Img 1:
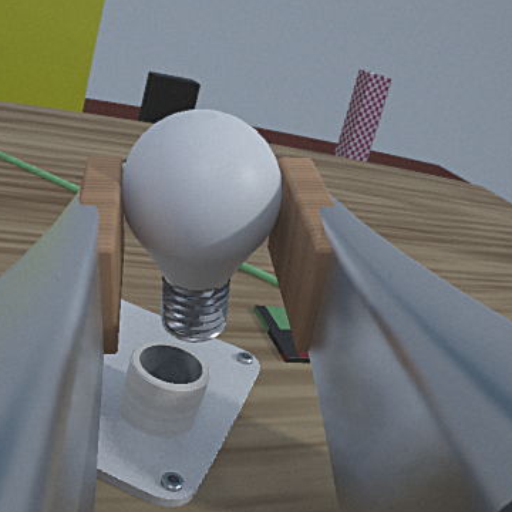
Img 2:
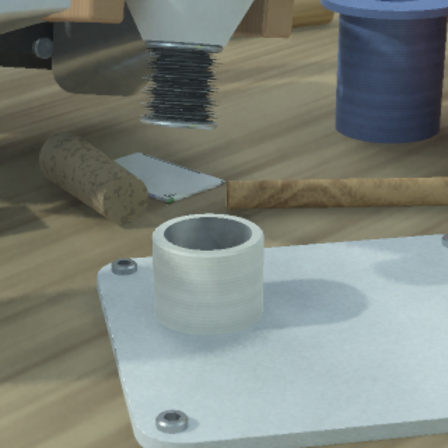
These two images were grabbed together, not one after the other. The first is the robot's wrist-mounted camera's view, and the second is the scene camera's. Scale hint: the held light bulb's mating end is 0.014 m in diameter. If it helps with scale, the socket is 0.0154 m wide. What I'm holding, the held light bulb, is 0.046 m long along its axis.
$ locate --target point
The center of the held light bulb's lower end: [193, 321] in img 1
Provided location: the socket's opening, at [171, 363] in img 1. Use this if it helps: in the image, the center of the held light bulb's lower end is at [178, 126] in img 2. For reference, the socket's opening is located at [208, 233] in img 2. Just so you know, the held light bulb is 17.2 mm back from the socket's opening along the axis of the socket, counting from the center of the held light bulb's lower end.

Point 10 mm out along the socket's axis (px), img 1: [181, 328]
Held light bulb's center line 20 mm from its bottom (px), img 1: [198, 242]
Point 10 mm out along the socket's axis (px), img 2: [207, 178]
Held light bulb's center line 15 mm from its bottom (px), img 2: [184, 37]
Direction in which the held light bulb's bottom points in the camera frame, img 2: [-0.07, 0.98, 0.20]
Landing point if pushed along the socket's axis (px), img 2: [180, 219]
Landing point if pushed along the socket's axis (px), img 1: [173, 385]
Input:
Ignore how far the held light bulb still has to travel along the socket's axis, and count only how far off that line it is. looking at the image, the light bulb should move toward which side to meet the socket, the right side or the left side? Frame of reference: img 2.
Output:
the right side
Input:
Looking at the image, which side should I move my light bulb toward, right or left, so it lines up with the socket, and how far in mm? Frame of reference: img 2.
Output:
Right, 4.8 mm
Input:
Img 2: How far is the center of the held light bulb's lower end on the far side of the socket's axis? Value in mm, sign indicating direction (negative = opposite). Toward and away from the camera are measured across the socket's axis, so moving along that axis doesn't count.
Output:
6.7
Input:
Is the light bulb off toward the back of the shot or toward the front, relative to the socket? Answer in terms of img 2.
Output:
Toward the back
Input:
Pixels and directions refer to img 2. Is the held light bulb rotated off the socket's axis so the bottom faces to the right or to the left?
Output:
Left
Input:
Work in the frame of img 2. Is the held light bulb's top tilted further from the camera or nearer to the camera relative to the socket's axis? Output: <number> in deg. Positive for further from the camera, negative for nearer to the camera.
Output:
15
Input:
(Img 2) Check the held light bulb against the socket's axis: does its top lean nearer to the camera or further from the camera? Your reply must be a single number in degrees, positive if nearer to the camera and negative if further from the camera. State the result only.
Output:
-15
